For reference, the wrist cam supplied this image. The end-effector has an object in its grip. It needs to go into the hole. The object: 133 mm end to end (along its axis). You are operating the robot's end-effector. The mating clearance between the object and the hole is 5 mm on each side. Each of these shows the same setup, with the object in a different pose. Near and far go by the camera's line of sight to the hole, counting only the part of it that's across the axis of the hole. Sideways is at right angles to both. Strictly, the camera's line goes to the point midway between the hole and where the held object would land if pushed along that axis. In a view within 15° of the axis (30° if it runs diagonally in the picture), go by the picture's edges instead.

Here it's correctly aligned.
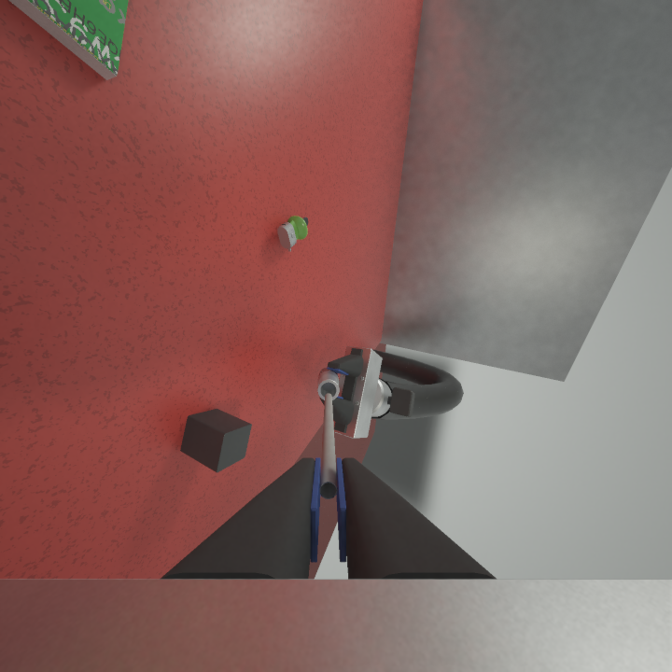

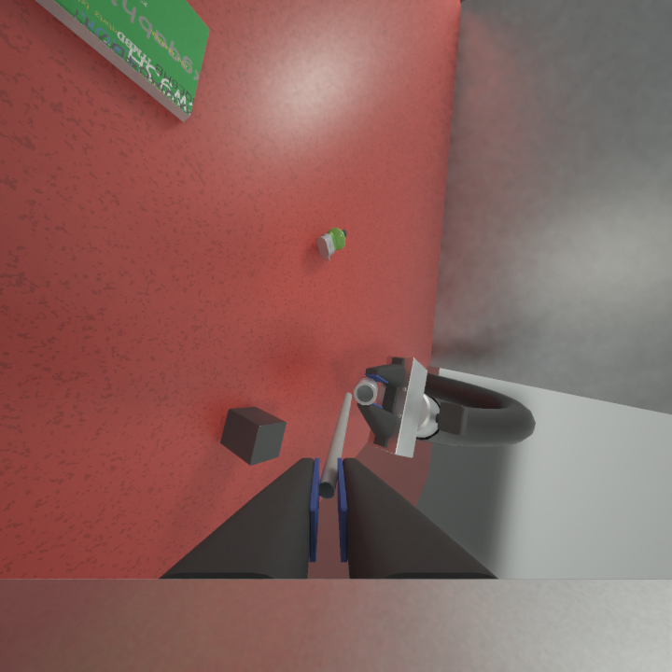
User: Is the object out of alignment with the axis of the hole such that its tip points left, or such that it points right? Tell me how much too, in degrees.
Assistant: Left, 3 degrees
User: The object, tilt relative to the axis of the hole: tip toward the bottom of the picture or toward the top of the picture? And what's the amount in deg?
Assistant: Up, 7 degrees
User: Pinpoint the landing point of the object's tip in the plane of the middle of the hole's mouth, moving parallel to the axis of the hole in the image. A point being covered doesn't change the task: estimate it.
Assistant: (350, 393)

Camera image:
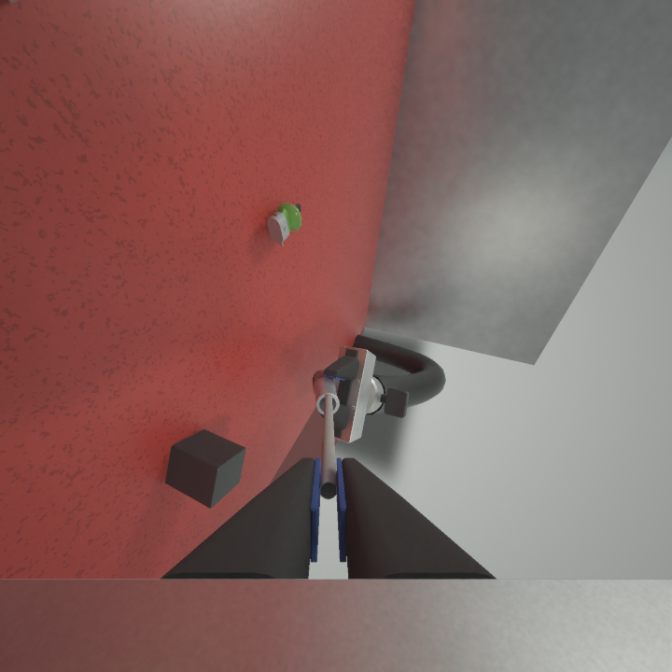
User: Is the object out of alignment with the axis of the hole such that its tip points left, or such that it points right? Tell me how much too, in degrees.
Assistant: Right, 4 degrees
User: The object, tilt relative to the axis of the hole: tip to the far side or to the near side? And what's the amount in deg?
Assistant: Far side, 7 degrees
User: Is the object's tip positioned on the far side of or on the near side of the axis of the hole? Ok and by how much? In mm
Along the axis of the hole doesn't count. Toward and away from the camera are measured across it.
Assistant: Near side, 10.2 mm
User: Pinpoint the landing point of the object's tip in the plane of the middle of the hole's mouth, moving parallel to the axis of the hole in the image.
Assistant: (327, 394)

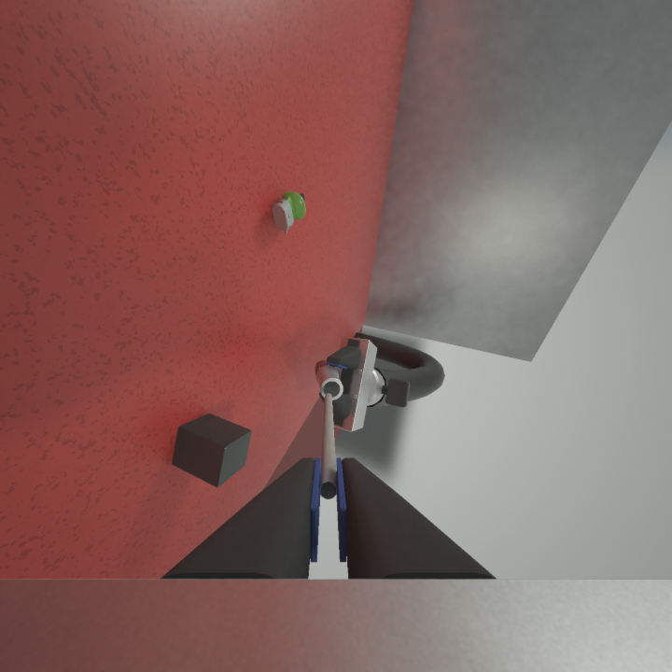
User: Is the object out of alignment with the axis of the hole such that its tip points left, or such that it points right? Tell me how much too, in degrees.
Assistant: Right, 4 degrees
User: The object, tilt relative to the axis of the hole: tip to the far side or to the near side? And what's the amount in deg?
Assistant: Far side, 7 degrees
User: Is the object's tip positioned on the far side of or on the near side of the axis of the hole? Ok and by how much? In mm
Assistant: Far side, 1.9 mm
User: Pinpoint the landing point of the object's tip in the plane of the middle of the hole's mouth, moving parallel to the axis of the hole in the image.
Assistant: (327, 392)

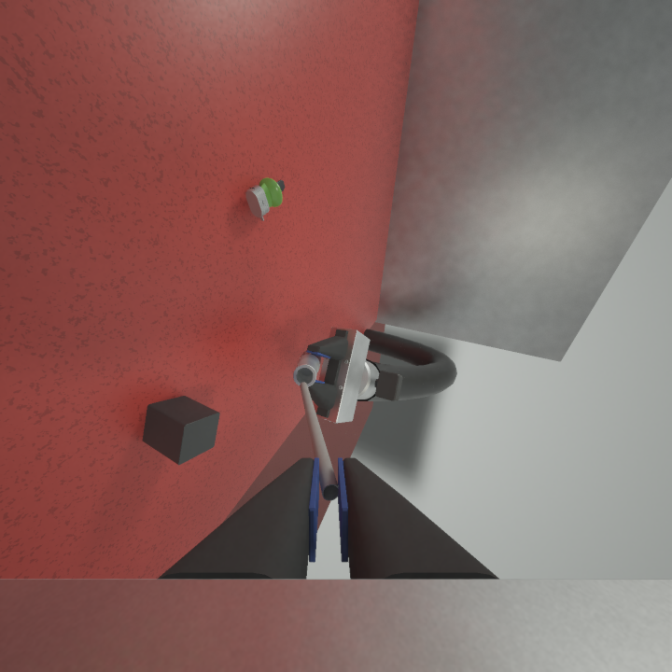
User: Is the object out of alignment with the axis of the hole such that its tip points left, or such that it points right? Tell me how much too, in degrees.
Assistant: Left, 10 degrees
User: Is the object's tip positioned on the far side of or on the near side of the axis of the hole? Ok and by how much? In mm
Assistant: Far side, 5.7 mm
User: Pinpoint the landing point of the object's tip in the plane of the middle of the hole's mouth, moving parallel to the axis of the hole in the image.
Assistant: (304, 382)

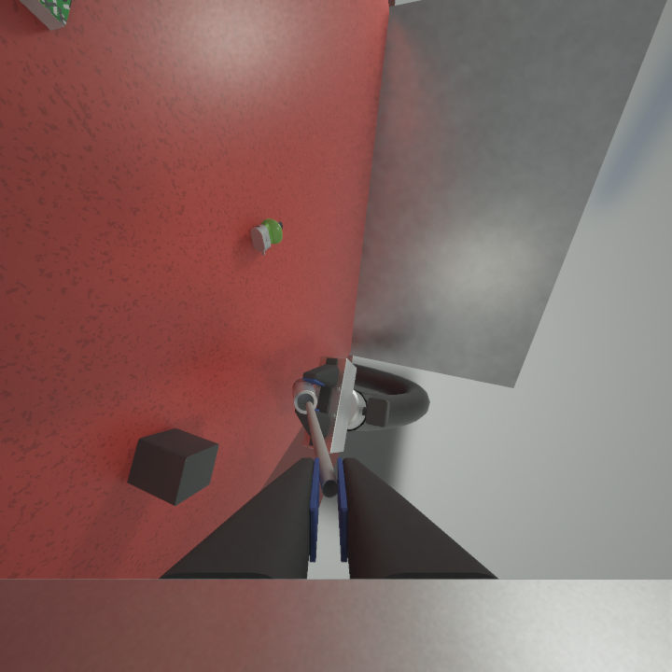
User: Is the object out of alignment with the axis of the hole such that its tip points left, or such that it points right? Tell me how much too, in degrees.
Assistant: 0 degrees
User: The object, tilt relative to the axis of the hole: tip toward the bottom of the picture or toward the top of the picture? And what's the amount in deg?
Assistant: 0 degrees
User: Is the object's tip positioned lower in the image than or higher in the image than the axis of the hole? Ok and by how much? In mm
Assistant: Lower, 0.8 mm
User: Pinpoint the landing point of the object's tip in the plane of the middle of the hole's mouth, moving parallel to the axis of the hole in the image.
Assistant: (308, 402)

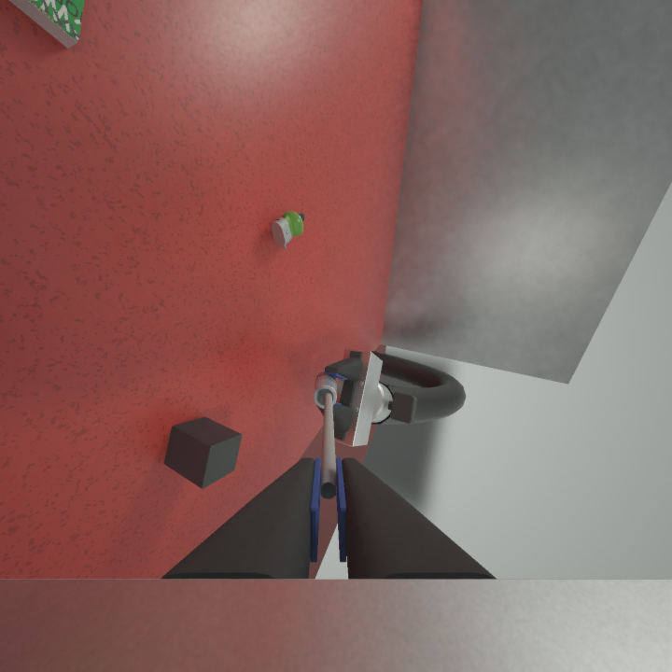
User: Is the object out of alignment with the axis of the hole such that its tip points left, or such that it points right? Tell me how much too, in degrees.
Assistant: 0 degrees
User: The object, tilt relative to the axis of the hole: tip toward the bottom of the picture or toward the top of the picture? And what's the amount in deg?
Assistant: 0 degrees
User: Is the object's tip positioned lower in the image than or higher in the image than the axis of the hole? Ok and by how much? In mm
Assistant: Higher, 2.6 mm
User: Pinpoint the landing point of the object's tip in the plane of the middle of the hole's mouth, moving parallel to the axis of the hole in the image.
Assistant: (328, 394)

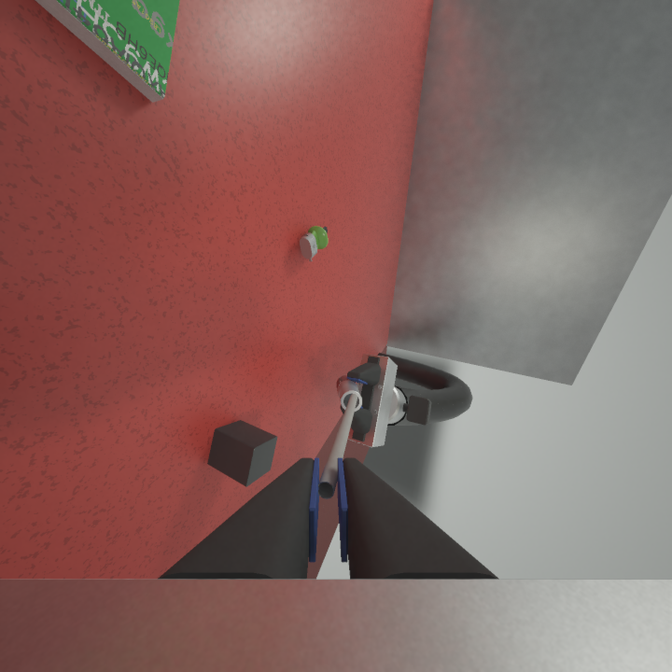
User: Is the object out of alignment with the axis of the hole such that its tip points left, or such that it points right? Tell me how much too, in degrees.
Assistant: Right, 10 degrees
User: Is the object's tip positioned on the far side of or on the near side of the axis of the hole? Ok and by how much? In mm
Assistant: Near side, 11.3 mm
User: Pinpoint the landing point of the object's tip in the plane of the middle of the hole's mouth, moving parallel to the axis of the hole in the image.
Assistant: (351, 390)
